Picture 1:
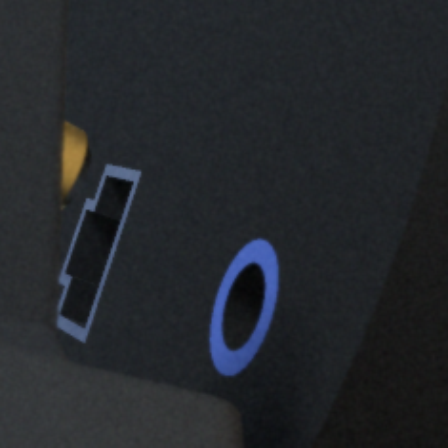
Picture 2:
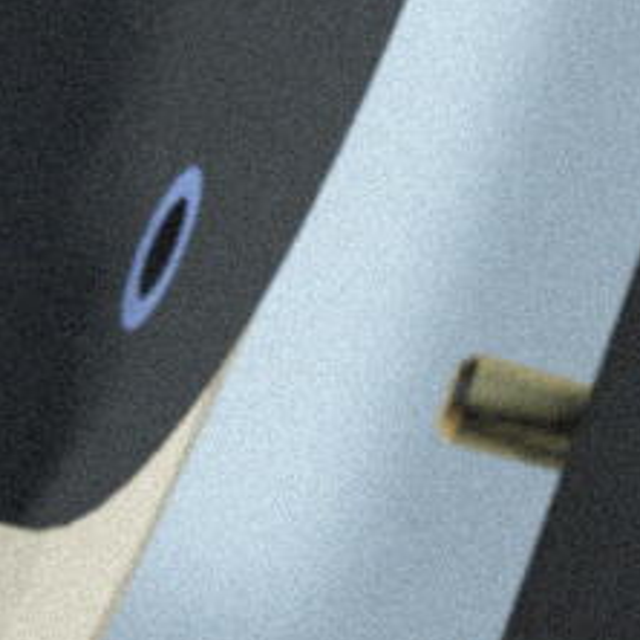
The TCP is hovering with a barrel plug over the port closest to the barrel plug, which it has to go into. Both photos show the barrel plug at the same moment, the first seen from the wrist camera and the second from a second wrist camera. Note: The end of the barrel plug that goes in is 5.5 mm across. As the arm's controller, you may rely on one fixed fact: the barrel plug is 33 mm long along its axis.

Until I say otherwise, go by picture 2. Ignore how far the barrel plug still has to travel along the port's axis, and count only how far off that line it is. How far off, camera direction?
4.7 mm too far from the camera.
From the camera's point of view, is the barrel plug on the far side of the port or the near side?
The far side
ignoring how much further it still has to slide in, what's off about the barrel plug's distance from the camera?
it's too far
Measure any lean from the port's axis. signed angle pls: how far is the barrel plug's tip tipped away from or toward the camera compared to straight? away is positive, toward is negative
-6°
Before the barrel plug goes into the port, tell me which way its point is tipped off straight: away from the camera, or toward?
Toward
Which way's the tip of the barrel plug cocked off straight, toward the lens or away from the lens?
Toward
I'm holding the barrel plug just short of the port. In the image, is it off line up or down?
down
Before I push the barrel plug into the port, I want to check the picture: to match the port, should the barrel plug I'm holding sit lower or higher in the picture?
higher
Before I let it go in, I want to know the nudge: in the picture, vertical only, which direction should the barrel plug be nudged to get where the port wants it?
Up
